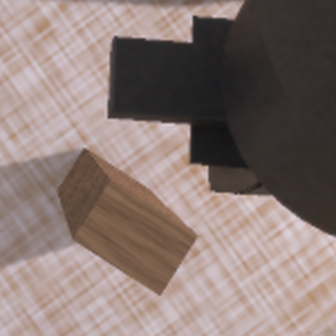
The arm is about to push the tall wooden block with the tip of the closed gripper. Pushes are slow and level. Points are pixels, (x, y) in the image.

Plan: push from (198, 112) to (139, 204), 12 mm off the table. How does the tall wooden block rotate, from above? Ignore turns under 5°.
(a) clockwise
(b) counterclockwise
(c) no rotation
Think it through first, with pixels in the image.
In the image, it goes mostly down.
The center of mass is at (116, 209). Projected to the push's height, it's at (104, 193).
The push's line passes right of the center of mass.
Pushing down, right of the center of mass, turns it clockwise.
Answer: a
